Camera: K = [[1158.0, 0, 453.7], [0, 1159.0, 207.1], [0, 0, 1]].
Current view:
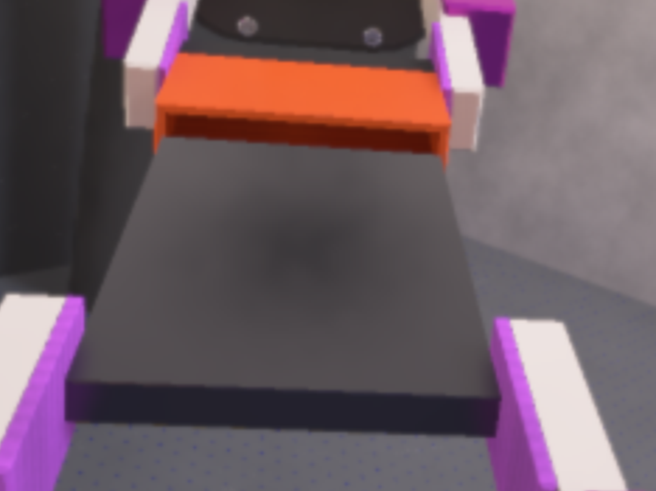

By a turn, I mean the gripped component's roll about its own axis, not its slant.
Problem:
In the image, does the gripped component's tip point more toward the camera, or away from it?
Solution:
away
